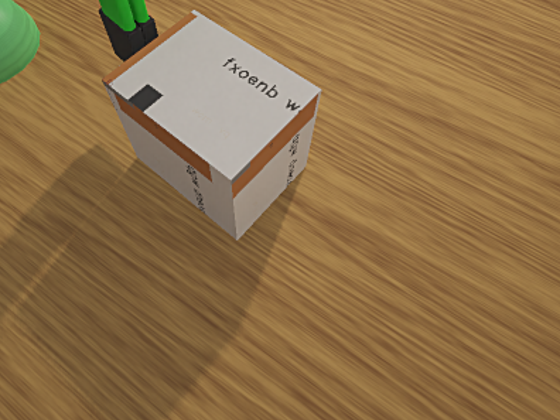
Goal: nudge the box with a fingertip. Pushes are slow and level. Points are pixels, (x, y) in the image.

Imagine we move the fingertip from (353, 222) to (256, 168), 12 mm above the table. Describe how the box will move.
It slides along with almost no turn.
